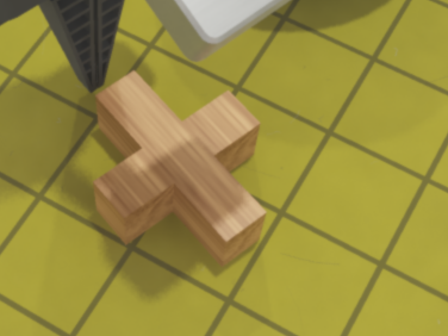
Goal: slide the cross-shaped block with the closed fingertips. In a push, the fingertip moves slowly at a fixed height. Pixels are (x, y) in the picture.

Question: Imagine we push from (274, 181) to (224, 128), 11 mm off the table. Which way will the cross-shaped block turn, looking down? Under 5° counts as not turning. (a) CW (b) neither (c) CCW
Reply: c
